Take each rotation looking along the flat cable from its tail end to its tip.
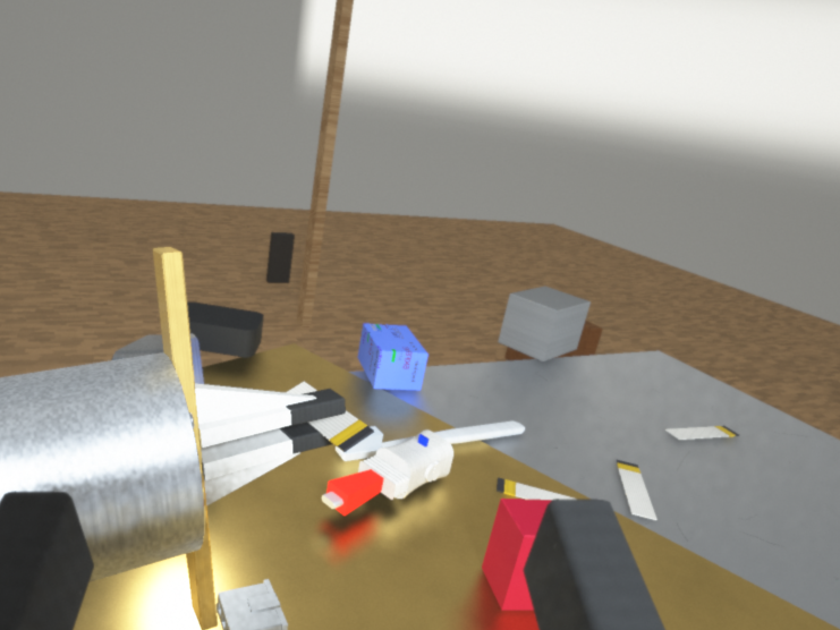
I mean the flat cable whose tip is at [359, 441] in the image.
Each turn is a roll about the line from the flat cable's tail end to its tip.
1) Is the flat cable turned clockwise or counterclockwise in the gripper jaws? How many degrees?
22° clockwise
